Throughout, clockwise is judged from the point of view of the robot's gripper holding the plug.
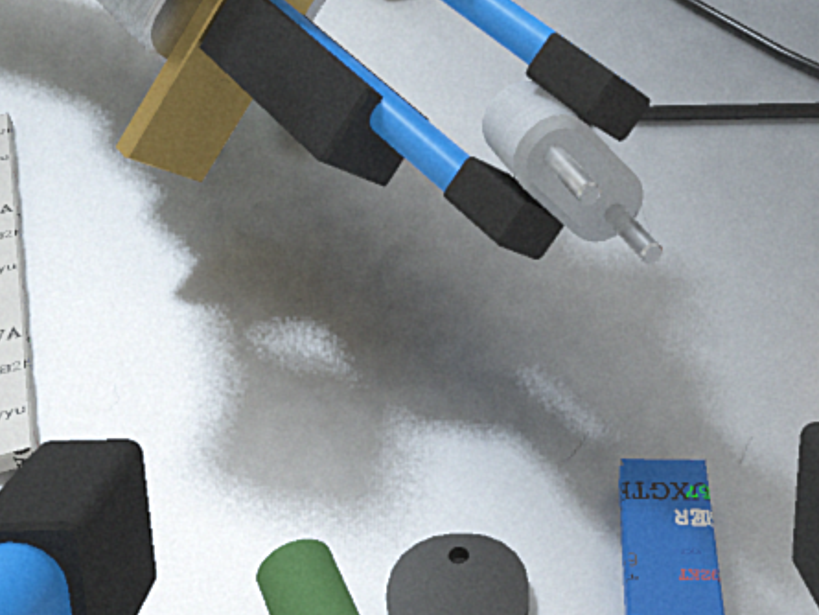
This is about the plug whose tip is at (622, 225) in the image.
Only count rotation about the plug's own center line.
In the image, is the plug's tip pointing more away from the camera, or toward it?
Toward

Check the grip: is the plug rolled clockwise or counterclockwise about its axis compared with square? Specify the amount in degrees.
Counterclockwise, 10°

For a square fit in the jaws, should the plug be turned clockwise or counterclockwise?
Clockwise
